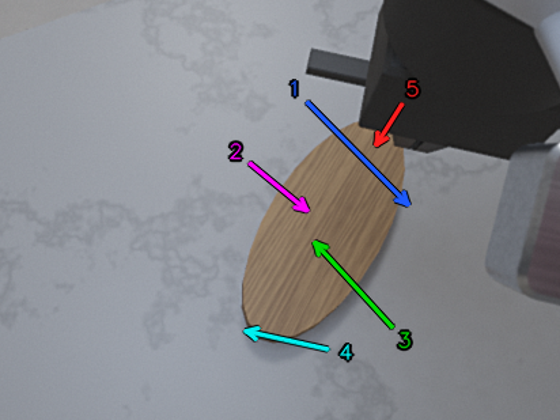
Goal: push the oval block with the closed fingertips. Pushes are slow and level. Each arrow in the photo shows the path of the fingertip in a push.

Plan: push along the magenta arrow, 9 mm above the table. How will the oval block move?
It slides along with almost no turn.
